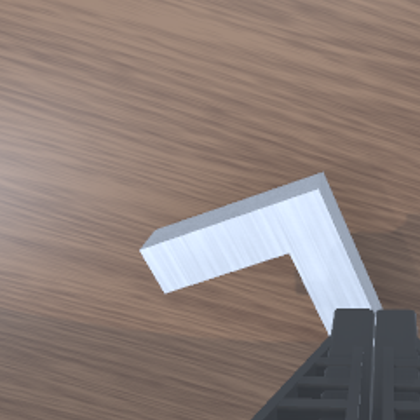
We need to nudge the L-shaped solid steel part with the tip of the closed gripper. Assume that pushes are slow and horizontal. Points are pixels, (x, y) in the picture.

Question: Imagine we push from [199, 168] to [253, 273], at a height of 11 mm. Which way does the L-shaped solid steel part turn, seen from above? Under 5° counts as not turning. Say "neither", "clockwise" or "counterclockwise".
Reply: counterclockwise
